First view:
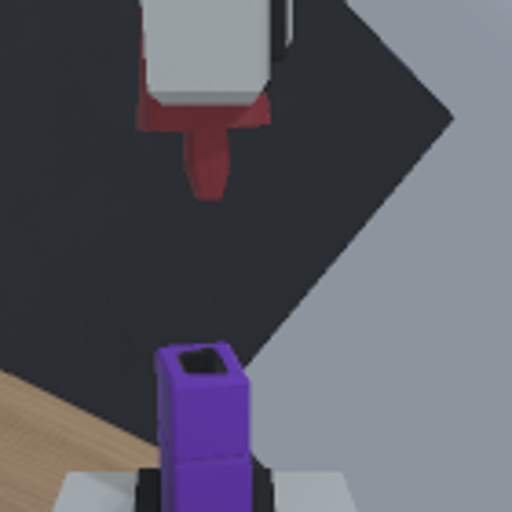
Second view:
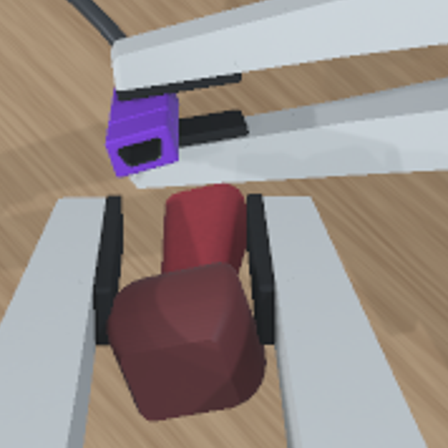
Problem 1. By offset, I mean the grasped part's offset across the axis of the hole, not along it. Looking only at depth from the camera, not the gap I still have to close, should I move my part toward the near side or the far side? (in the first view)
Toward the far side.
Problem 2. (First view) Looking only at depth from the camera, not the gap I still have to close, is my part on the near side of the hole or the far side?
It's on the near side.
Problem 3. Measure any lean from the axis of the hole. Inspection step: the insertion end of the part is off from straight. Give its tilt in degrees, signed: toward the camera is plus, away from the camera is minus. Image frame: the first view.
7°
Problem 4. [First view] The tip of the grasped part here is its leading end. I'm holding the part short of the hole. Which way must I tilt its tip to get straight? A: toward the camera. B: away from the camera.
B
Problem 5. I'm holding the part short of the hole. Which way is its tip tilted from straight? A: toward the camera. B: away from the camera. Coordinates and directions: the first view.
A
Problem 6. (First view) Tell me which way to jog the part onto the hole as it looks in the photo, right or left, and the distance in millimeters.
Left, 0.8 millimeters
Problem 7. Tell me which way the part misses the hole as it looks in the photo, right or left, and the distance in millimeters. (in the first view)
Right, 0.8 millimeters
